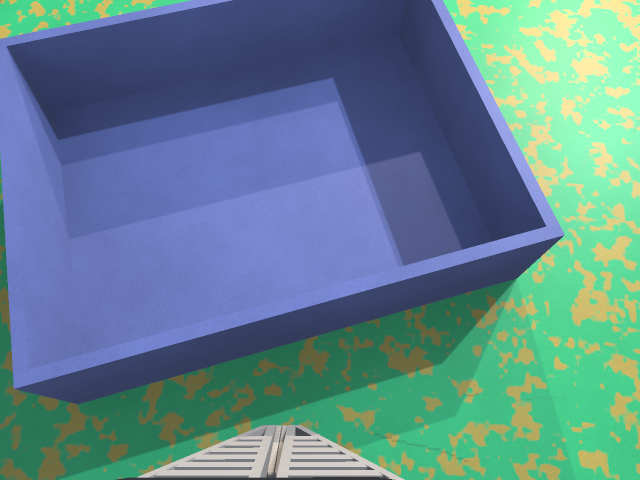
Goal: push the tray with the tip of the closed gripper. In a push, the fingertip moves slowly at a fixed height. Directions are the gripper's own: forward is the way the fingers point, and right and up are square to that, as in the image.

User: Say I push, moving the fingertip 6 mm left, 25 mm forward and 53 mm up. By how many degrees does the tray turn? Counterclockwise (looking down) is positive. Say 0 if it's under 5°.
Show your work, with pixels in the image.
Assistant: The push goes from [281, 433] to [270, 250].
In the image, it goes mostly up.
The center of mass is at [263, 171].
The push's line passes through the center of mass.
Pushing up, through the center of mass, slides it with almost no turn.
Answer: 0

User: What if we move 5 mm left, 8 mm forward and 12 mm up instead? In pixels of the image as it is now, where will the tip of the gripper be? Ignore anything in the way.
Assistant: [267, 387]
